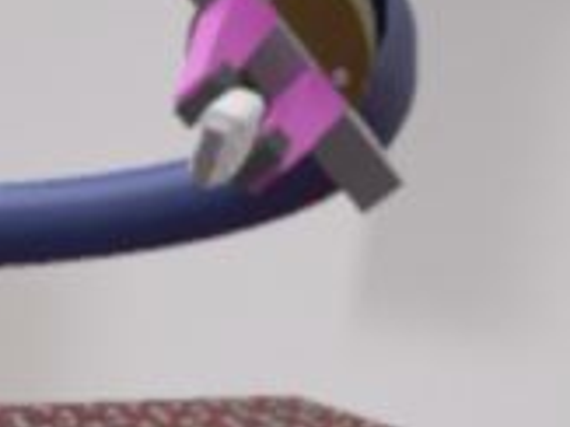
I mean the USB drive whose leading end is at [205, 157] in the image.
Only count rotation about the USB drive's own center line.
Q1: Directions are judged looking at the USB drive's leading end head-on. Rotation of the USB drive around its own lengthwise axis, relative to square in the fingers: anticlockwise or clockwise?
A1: Anticlockwise

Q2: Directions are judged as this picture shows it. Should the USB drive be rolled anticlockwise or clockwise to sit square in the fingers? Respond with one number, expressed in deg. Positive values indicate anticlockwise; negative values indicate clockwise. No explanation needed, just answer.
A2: -31

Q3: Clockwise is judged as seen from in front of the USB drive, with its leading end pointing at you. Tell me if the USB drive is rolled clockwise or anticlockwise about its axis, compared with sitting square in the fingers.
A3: Anticlockwise

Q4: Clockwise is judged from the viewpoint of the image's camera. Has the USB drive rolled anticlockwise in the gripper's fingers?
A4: Yes
